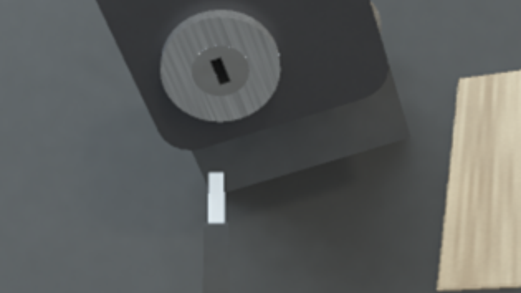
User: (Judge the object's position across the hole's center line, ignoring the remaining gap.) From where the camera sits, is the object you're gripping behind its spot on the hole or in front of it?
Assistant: In front
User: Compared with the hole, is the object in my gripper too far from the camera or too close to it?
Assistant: It's too close to the camera.
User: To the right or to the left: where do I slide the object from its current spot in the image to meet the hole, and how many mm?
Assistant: To the right, 1.4 mm
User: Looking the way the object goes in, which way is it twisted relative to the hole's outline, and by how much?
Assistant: Clockwise, 20°
